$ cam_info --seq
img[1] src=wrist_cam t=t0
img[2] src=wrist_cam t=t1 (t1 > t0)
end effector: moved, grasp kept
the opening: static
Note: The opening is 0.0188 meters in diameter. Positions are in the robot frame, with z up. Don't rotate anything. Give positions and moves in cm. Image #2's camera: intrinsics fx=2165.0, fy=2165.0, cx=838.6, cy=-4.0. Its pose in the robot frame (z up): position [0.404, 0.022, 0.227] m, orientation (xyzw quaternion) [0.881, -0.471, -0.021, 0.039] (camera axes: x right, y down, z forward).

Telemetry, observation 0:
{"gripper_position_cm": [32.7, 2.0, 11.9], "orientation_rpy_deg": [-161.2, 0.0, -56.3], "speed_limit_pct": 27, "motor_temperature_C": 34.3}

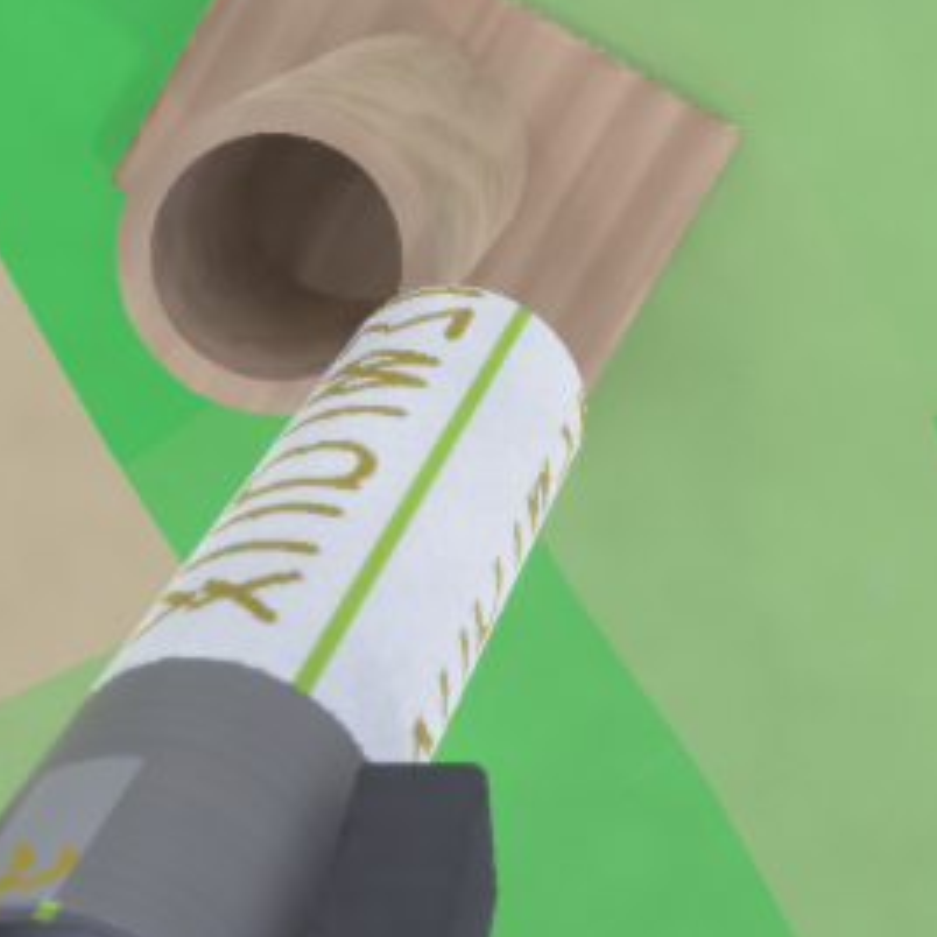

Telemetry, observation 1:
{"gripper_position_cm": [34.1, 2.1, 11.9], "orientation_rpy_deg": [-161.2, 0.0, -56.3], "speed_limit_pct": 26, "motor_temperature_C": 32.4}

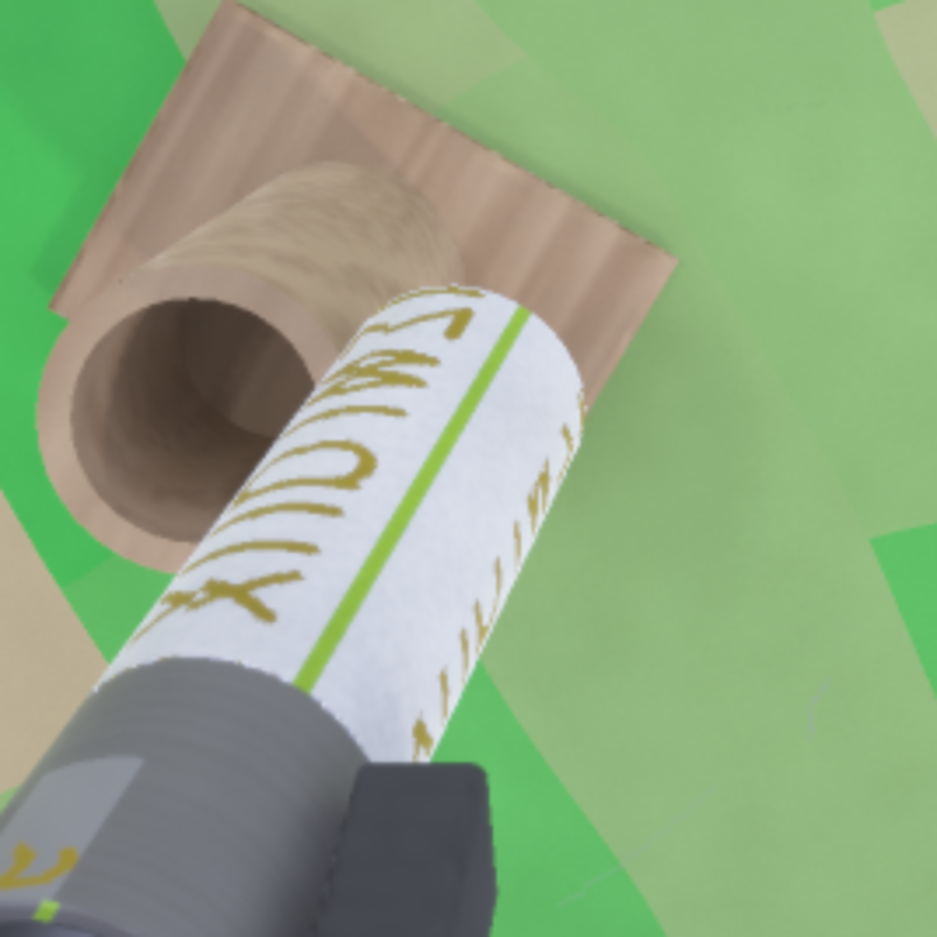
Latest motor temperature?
32.4 C

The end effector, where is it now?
[34.1, 2.1, 11.9]
